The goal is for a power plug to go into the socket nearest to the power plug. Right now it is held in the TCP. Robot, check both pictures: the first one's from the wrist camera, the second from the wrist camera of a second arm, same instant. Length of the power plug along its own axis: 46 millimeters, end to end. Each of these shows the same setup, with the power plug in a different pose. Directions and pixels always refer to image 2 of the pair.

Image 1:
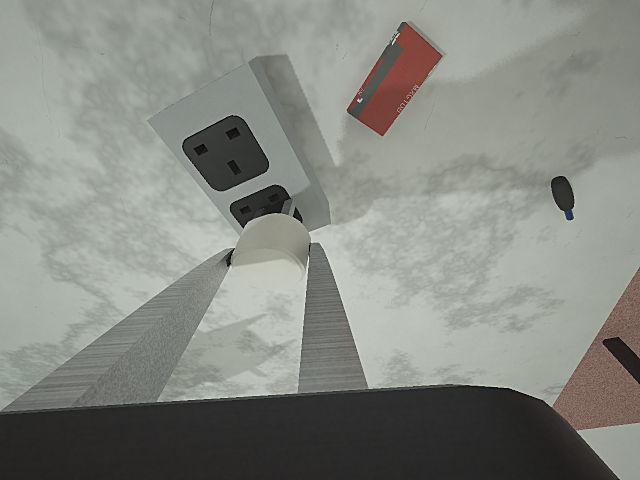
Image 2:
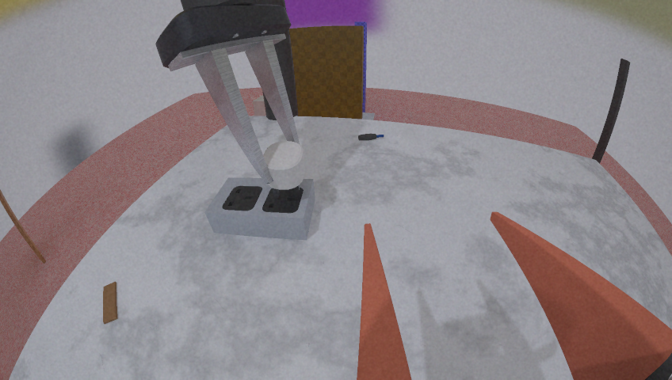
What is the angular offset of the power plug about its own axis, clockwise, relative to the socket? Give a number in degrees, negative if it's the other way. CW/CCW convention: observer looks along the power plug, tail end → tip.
-1
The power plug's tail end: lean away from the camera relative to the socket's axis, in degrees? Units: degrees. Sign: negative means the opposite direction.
-10
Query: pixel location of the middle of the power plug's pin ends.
(288, 188)
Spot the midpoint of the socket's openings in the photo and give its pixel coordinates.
(283, 198)
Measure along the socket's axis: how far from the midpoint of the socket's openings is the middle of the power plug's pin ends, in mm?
5 mm

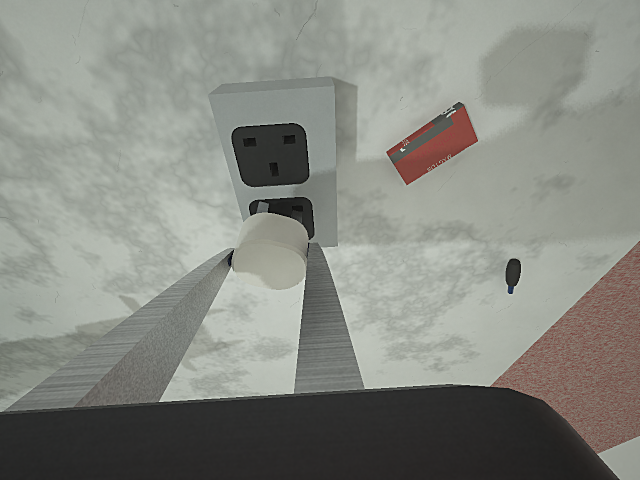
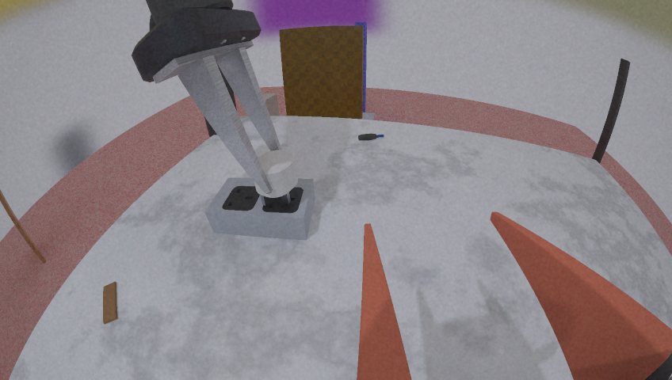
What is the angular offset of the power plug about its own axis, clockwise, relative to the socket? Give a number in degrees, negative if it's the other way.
22
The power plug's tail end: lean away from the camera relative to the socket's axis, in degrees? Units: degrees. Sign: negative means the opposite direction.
0
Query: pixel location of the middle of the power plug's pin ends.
(280, 200)
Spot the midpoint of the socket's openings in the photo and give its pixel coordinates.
(283, 198)
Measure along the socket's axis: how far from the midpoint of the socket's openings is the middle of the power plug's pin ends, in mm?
1 mm
